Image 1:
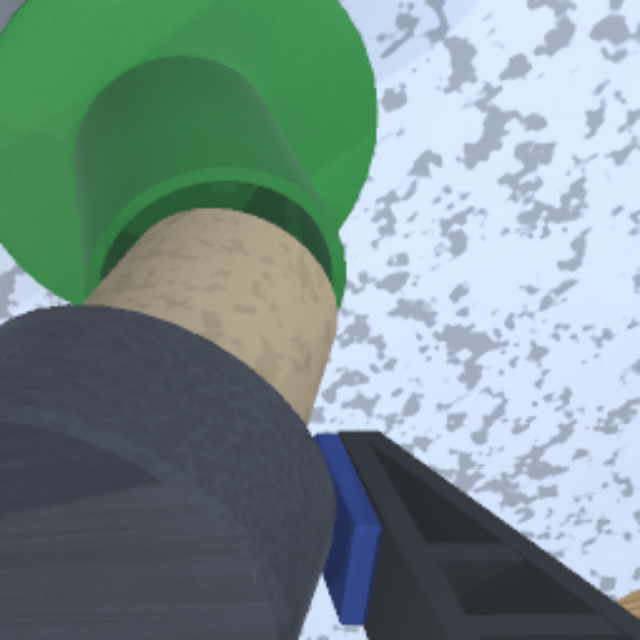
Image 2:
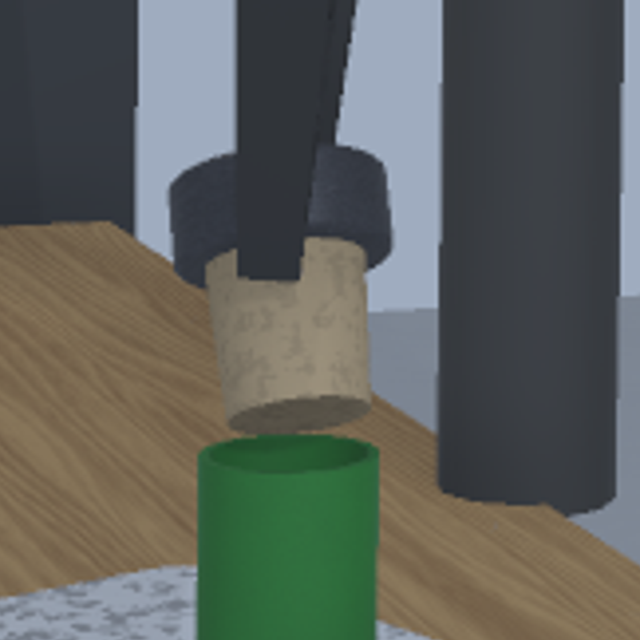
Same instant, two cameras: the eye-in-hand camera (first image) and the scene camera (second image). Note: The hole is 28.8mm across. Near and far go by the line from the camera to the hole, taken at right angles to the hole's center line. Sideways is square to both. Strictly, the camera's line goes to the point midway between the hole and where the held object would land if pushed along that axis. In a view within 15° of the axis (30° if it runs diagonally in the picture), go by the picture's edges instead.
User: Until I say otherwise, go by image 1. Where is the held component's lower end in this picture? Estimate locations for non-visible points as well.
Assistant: (227, 304)
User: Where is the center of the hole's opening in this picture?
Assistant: (214, 289)
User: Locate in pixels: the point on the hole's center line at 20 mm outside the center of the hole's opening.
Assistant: (240, 377)
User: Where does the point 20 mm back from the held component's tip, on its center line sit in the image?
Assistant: (167, 410)
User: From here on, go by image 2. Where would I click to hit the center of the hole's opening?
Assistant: (289, 453)
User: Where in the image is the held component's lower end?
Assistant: (299, 415)
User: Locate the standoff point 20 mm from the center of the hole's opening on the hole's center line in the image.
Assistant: (291, 342)
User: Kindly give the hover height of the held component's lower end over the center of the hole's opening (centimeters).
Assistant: 0.69
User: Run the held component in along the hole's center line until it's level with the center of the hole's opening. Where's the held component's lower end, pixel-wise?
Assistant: (298, 453)
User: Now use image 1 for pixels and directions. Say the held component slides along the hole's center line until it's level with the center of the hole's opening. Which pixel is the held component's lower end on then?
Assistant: (218, 277)
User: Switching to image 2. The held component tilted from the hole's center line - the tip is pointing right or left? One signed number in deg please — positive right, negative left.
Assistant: 6
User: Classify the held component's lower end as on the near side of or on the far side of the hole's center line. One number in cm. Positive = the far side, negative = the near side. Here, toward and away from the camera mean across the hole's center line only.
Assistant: -0.05
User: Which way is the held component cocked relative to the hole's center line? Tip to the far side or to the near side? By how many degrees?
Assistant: 27 deg to the near side
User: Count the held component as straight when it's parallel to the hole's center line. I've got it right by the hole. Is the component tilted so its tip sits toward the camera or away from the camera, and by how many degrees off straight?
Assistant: Tip toward the camera, 27°
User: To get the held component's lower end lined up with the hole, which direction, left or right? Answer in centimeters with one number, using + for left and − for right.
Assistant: 0.17
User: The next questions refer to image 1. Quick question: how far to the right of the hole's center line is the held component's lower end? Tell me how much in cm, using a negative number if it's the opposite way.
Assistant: 0.09
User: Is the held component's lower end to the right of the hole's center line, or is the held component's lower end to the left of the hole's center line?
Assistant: Right
